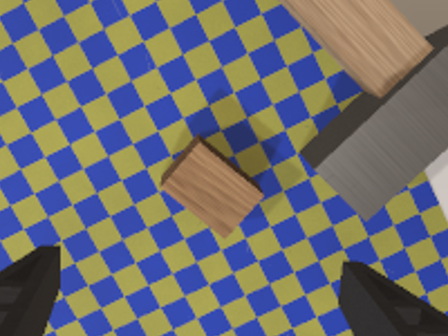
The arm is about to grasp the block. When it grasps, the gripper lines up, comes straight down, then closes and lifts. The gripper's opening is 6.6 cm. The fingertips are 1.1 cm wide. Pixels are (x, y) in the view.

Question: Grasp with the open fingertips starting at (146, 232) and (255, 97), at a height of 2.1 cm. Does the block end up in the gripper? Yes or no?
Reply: No
